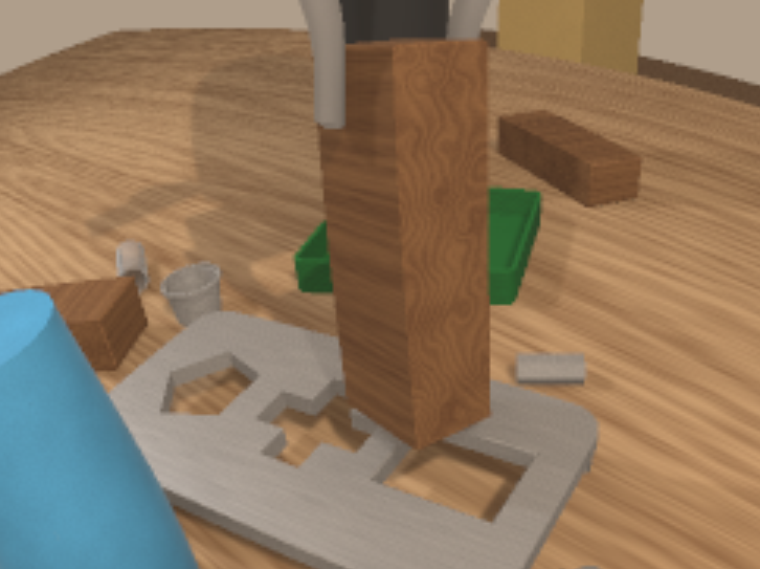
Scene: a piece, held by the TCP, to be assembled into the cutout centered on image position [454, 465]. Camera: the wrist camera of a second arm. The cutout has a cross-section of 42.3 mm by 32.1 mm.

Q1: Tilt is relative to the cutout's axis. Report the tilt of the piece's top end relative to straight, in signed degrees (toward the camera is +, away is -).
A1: -9°
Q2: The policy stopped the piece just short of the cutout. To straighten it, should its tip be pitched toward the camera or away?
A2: Its tip should be pitched away from the camera.
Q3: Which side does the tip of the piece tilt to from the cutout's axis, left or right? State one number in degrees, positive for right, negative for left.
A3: -1
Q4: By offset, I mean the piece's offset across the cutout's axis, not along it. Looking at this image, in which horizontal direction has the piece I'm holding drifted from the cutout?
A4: To the left.
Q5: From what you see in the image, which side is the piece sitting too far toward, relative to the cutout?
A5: The left
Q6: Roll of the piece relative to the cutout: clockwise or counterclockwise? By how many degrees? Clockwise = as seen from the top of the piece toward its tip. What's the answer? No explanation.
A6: 23° clockwise
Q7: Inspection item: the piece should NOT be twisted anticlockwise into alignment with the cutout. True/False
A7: False
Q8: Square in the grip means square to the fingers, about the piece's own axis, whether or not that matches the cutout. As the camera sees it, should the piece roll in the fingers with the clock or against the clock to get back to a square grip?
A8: with the clock
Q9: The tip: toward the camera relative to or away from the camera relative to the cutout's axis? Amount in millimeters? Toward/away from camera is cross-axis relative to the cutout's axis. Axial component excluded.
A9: 17.1 mm away
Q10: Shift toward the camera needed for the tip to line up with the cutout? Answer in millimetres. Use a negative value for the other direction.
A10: +17.1
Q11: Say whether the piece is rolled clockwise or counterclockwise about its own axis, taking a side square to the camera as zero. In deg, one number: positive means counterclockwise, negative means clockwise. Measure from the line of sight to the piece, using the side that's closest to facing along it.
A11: +34
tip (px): [417, 411]
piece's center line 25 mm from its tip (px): [411, 342]
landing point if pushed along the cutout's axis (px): [419, 432]
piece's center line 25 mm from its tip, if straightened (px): [411, 348]
